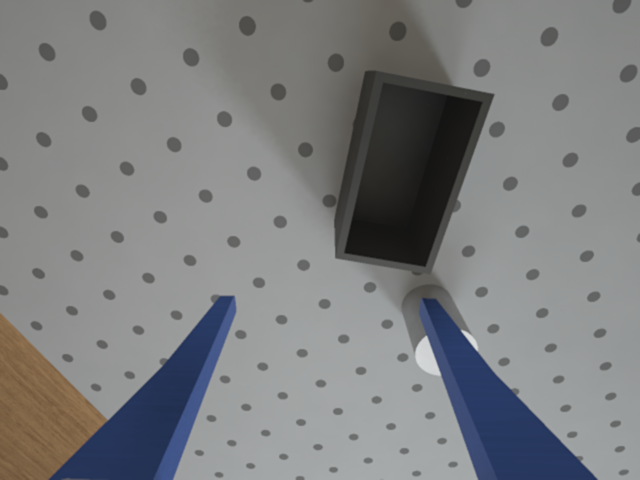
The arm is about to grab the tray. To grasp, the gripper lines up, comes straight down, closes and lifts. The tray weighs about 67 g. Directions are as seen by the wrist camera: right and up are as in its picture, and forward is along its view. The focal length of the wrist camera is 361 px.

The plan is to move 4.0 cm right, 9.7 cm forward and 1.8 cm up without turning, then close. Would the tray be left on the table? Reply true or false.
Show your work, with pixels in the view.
Open fingertips: [336, 246] and [441, 248]
Their height above the table: 2.7 cm
Way in: clear.
The fingers overlap it by 2.9 cm from their tips.
They meet a corner or a slope.
That's too steep for friction to hold.
Answer: true
